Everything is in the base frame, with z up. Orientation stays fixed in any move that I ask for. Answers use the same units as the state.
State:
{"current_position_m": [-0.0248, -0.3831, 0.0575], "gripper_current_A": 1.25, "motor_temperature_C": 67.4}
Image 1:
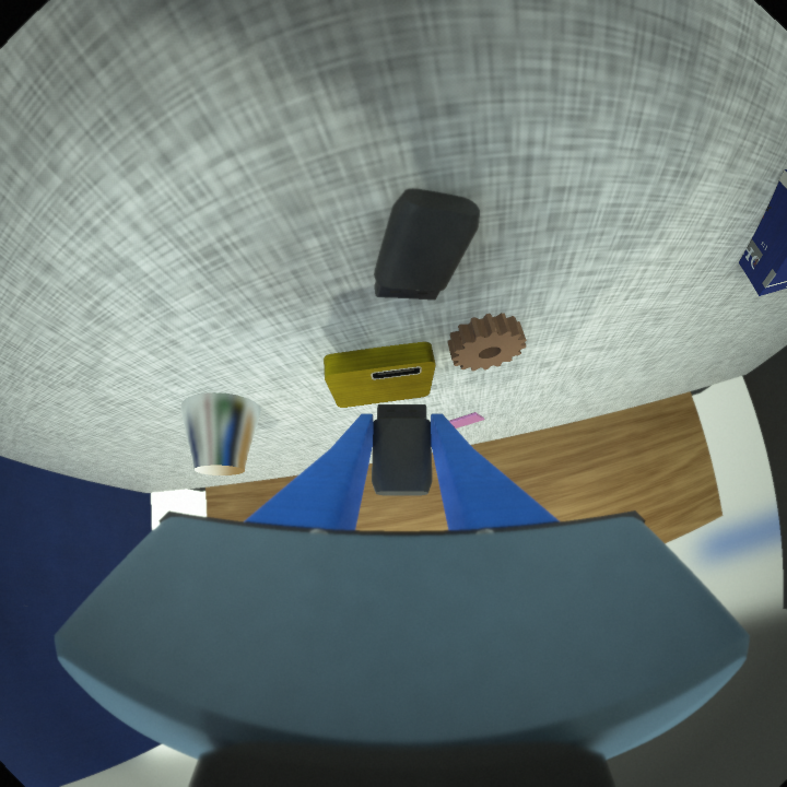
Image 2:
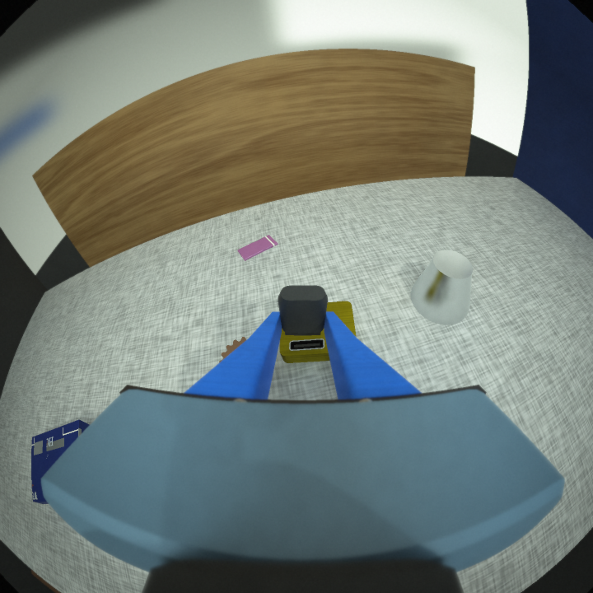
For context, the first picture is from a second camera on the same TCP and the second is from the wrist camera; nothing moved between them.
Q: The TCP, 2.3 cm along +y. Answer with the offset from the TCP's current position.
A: [0.0000, 0.0230, 0.0000]
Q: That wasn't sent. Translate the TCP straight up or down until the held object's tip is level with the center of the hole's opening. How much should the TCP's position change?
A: [0.0000, 0.0000, -0.0208]
